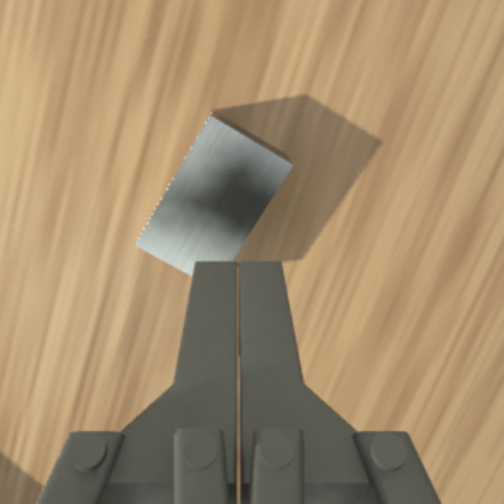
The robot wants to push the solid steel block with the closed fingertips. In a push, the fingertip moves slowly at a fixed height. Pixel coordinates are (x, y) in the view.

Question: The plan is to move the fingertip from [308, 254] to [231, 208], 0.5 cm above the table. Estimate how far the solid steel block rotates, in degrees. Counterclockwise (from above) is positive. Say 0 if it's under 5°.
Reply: 0
